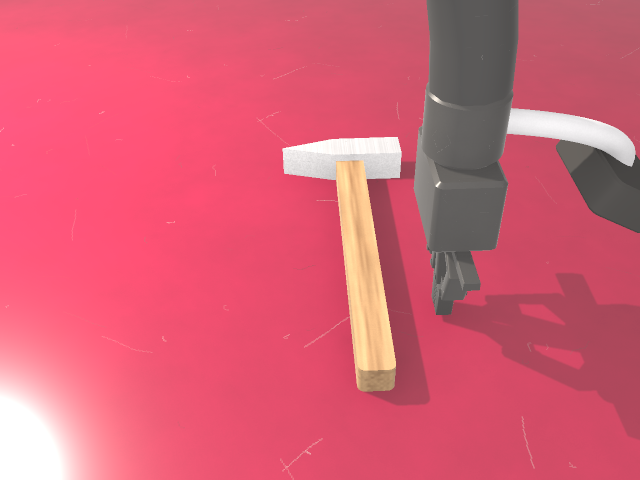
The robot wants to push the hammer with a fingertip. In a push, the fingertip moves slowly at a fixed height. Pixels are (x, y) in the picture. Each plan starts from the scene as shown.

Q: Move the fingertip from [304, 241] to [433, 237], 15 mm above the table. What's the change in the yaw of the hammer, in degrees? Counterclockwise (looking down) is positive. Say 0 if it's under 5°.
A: 35

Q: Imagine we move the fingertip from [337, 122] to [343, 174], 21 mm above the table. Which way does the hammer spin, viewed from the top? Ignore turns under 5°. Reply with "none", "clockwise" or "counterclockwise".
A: counterclockwise

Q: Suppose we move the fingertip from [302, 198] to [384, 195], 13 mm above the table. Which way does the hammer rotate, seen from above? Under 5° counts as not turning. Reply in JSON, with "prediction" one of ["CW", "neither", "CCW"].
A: {"prediction": "CCW"}

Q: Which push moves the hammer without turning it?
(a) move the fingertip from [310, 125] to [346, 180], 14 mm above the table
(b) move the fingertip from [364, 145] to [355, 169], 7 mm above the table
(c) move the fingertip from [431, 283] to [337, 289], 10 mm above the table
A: (b)

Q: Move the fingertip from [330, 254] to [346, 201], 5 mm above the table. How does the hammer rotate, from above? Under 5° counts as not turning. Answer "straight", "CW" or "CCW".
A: CCW

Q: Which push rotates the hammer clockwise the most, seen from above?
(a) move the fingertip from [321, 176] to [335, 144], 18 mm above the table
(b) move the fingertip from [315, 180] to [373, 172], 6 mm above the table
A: (a)

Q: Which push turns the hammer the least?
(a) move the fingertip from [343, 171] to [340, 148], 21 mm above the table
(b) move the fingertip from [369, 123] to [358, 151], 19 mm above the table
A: (b)
